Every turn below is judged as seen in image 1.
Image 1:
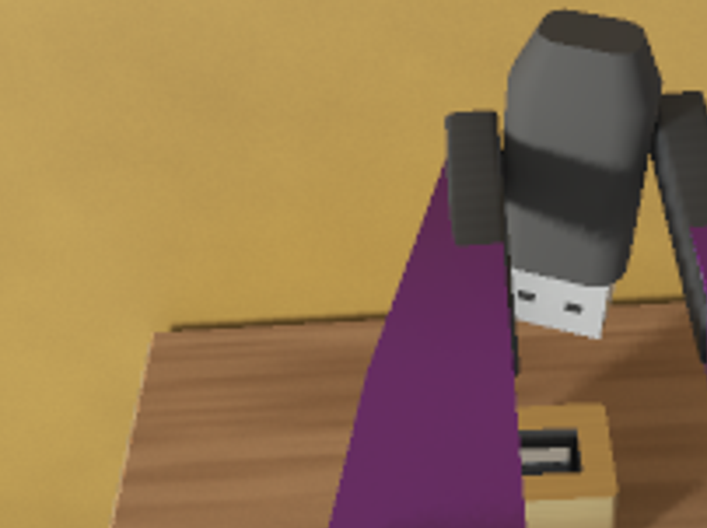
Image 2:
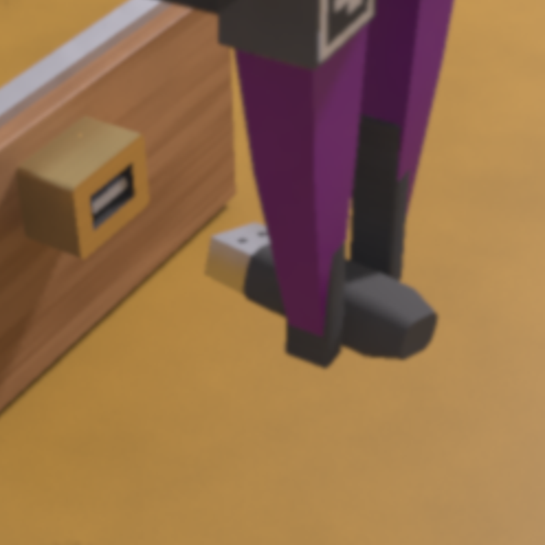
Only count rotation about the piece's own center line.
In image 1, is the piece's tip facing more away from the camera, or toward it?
away

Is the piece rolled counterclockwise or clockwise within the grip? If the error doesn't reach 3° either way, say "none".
clockwise

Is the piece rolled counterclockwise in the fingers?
no
